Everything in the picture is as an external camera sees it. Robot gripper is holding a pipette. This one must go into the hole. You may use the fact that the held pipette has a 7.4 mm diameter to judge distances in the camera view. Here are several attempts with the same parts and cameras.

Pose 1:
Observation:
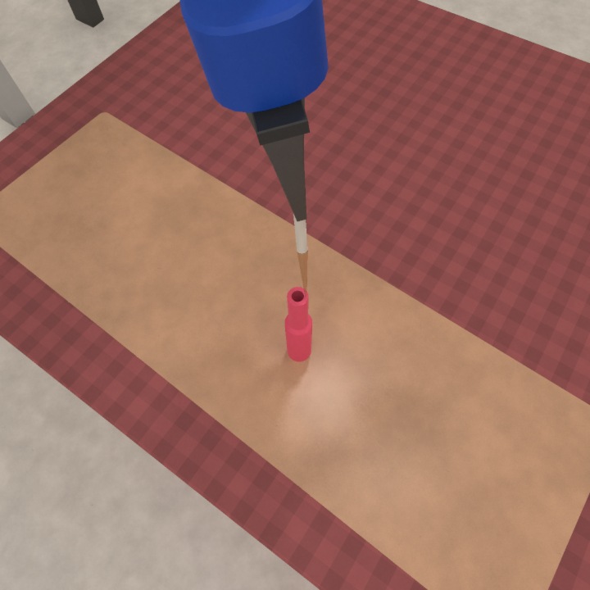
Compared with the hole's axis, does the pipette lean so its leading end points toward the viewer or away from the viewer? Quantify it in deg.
Toward, 16°

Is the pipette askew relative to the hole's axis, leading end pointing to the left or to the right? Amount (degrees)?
Right, 3°

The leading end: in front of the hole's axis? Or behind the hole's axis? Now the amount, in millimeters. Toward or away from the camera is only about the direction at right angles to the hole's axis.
In front, 1 mm

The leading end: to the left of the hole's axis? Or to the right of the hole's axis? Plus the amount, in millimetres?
Right, 6 mm
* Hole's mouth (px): (297, 296)
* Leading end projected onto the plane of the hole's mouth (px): (305, 297)

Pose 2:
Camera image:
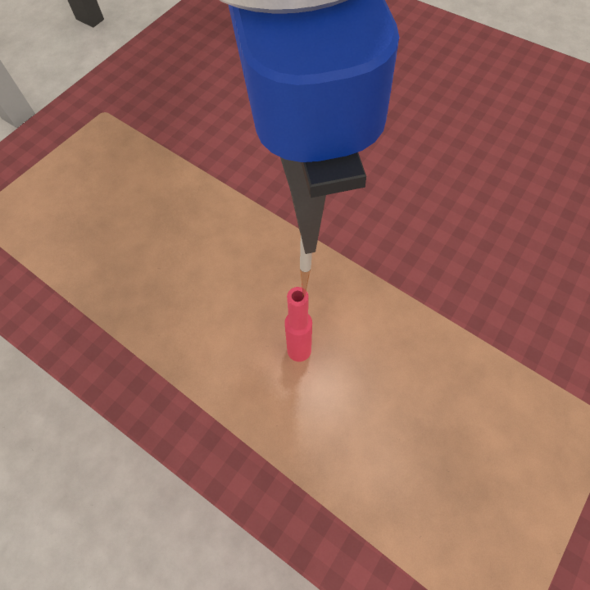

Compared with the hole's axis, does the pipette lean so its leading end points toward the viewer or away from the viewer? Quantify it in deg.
Away, 2°

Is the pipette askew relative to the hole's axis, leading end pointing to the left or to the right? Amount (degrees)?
Left, 1°

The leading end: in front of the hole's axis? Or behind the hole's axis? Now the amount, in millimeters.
0 mm

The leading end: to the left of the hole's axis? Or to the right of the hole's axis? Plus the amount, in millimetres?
Right, 5 mm
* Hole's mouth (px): (297, 296)
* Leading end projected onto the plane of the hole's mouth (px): (303, 296)

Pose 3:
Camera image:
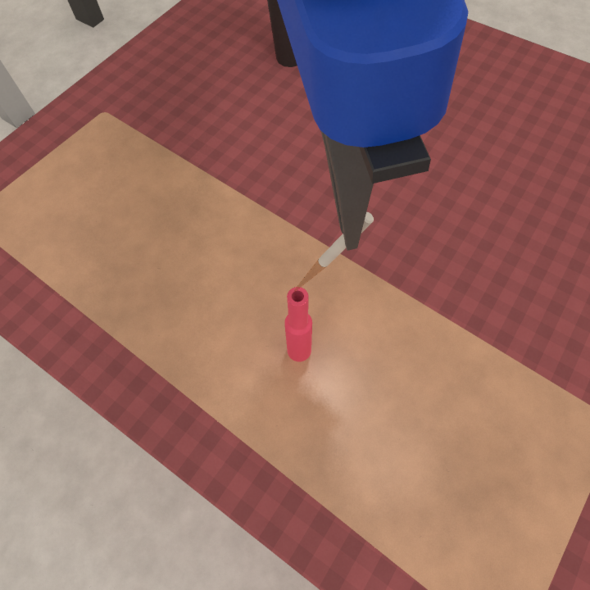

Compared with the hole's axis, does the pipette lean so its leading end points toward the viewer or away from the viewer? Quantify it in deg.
Away, 3°

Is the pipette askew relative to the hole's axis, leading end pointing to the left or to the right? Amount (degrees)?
Left, 24°

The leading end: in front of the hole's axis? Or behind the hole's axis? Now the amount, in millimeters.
0 mm

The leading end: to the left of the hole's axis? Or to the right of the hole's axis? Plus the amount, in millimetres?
Left, 2 mm
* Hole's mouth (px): (297, 296)
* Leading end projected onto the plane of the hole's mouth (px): (295, 296)

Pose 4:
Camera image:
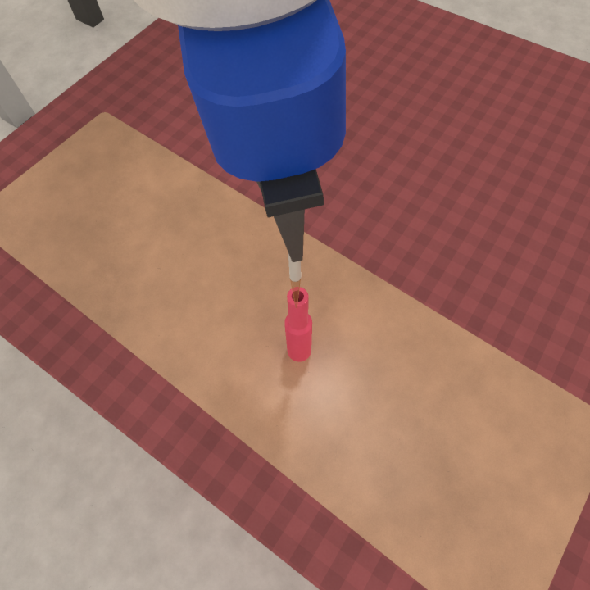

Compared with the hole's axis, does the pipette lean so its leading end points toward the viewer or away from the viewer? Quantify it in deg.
0°

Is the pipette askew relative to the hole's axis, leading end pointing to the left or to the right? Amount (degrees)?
0°

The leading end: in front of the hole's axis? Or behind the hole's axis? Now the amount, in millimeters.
In front, 10 mm

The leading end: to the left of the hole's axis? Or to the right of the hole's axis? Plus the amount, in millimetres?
Left, 1 mm
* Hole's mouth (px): (297, 296)
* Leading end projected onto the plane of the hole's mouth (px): (296, 308)

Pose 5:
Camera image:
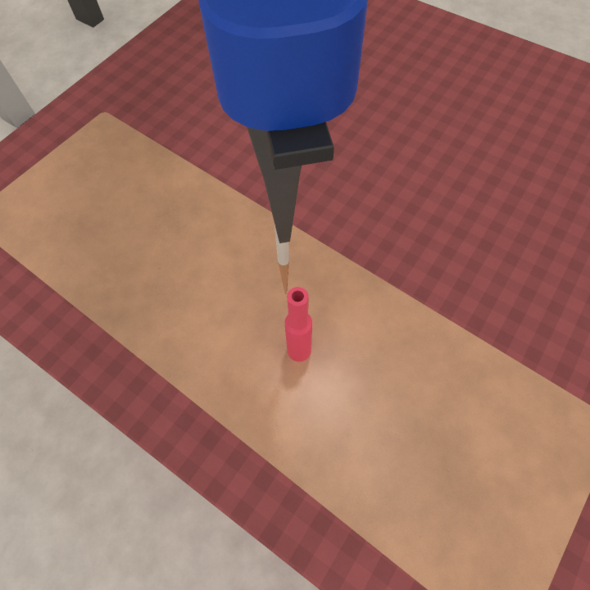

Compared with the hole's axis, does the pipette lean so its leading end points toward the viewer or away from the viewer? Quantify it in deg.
0°

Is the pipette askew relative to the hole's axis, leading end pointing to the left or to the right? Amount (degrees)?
0°

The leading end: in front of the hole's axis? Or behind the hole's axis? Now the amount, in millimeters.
In front, 3 mm

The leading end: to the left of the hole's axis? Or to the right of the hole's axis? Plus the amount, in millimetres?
Left, 9 mm
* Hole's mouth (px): (297, 296)
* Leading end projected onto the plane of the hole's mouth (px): (286, 299)
